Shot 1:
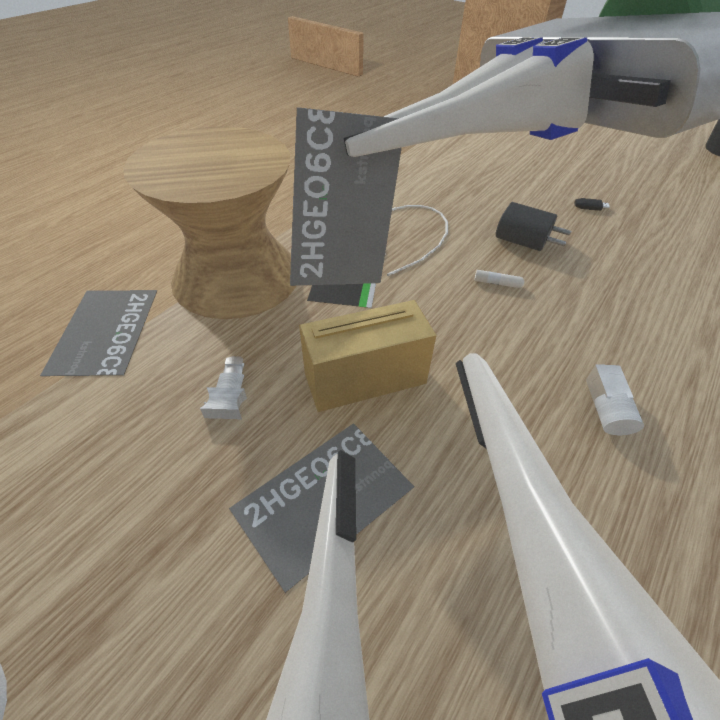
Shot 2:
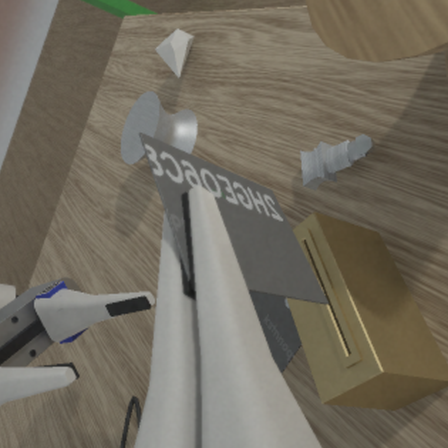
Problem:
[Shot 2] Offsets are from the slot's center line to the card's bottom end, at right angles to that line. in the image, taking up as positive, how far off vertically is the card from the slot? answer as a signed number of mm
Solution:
+17.2 mm
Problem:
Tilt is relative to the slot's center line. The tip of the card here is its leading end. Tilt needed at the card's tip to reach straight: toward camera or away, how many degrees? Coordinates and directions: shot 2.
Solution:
Toward, 17°
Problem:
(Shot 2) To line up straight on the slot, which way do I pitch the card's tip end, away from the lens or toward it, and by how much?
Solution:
Toward the lens, 17°
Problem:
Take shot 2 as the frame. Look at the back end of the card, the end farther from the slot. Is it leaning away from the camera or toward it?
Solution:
Toward it
